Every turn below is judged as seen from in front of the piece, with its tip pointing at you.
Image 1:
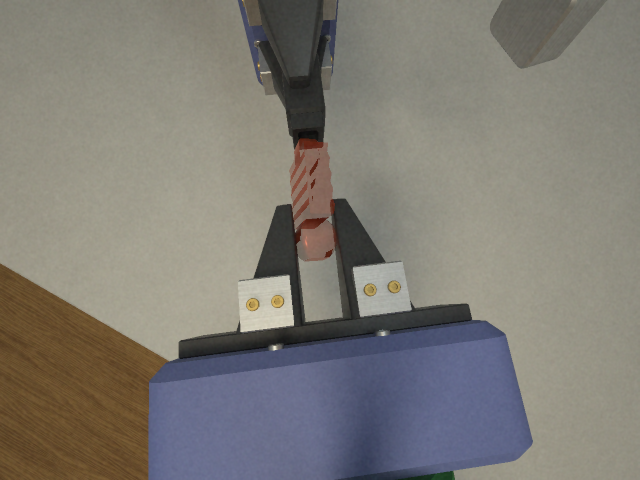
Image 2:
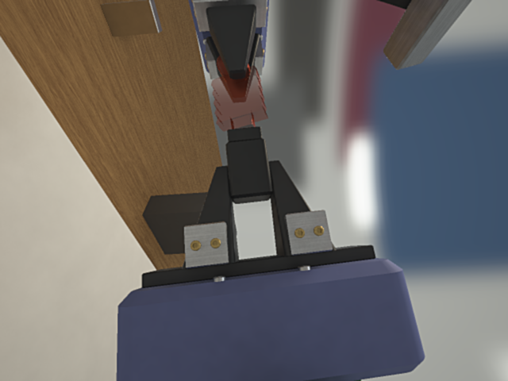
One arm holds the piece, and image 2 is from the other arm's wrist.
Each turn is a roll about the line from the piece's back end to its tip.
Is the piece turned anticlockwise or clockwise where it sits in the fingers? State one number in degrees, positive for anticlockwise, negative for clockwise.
16
